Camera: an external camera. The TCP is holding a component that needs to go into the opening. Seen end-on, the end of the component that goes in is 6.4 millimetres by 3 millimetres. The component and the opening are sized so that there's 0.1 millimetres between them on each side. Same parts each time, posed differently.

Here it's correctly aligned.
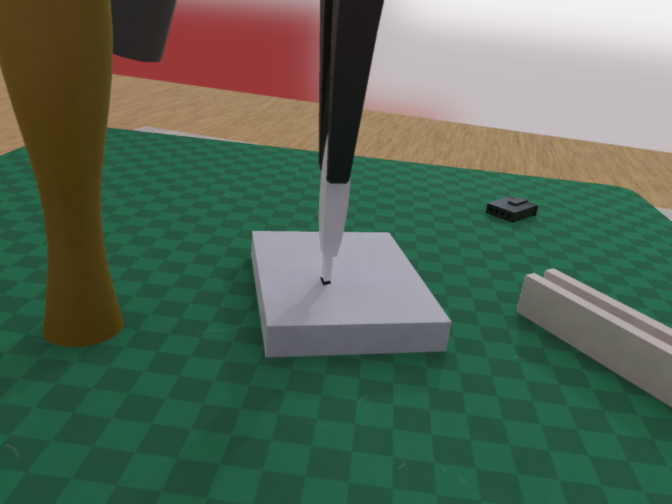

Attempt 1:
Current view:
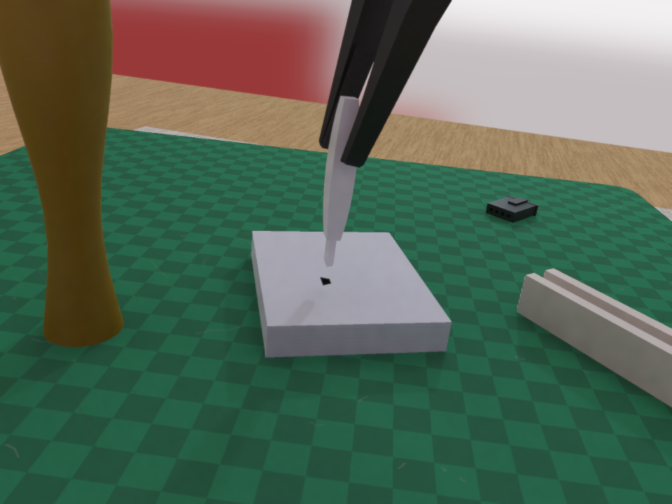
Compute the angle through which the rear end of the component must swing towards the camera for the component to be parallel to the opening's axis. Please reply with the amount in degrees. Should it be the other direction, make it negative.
4

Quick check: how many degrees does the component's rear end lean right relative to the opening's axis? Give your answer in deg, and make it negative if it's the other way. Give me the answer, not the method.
2
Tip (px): (328, 264)
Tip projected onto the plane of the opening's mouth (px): (326, 283)
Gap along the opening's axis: 9 mm
